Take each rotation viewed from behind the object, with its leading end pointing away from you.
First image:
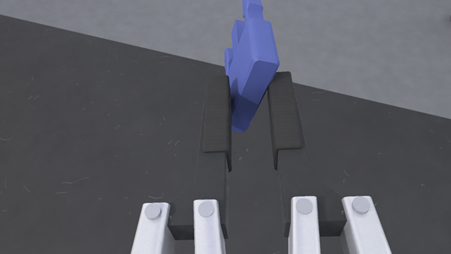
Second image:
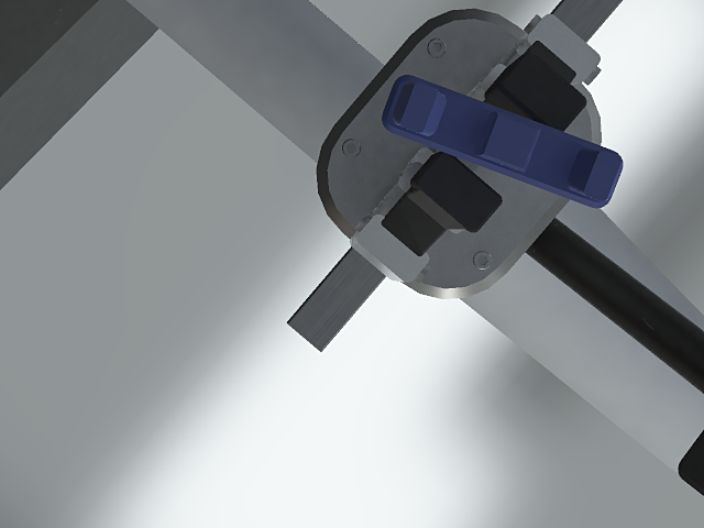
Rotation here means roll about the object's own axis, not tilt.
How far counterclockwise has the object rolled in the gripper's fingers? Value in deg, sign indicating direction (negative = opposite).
-19.9

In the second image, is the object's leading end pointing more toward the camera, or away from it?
Toward
